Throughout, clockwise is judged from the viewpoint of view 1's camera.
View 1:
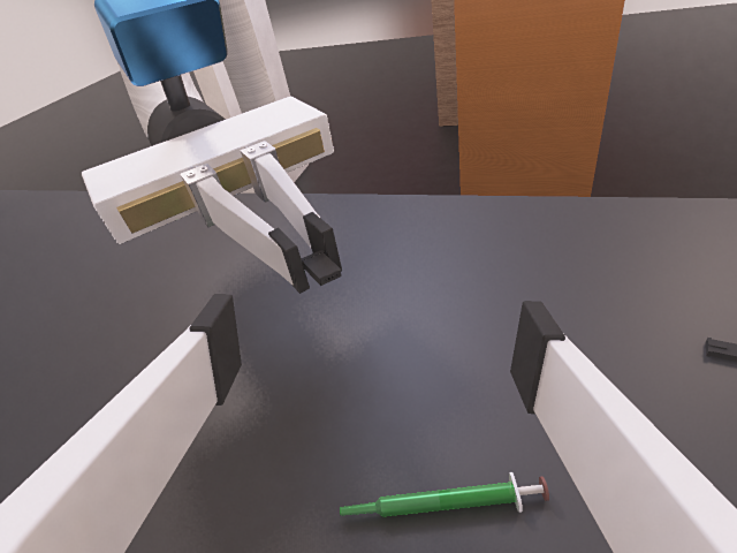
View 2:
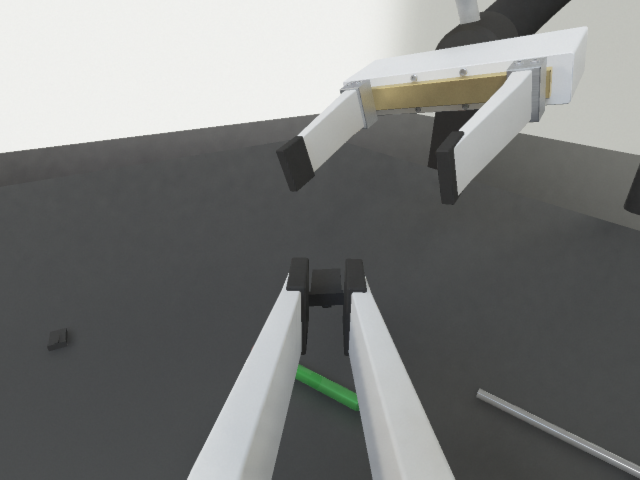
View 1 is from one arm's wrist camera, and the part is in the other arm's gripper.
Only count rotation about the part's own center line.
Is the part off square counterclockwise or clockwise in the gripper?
clockwise
